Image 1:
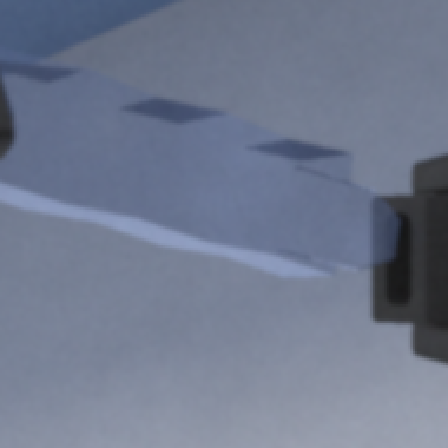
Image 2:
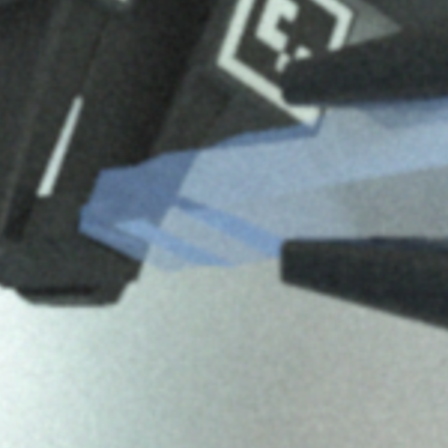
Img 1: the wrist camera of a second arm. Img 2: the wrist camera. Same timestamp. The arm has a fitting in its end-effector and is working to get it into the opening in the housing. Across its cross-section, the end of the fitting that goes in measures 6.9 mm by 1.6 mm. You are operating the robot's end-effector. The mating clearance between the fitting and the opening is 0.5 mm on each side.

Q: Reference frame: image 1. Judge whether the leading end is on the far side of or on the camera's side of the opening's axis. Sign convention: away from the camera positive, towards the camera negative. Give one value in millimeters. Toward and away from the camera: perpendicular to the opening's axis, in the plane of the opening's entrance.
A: +0.1
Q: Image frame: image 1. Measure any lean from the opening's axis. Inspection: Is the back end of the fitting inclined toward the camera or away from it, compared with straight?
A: The back end is inclined 6° away from the camera.
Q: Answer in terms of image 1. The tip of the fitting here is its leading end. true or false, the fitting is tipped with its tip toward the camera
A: true
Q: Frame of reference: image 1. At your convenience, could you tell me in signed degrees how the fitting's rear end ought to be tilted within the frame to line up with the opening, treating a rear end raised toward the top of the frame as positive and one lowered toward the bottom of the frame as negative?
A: -12°
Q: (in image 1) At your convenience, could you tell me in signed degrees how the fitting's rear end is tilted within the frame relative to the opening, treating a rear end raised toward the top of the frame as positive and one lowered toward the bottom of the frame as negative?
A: +12°
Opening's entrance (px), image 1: (398,259)
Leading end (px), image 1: (393,238)
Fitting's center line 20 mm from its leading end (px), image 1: (197,181)
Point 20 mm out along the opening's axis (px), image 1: (213,259)
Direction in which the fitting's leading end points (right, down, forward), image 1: [0.91, 0.21, 0.36]
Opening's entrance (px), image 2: (106,236)
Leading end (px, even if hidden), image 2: (96,229)
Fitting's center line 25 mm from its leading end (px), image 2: (229,205)
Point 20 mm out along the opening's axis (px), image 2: (253,222)
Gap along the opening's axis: 0.5 mm
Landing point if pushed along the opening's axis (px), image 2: (93,229)
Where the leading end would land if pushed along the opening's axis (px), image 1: (397,238)
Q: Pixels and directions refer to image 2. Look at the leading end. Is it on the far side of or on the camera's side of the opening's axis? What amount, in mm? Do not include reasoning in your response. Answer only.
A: 1.5 mm to the camera's side
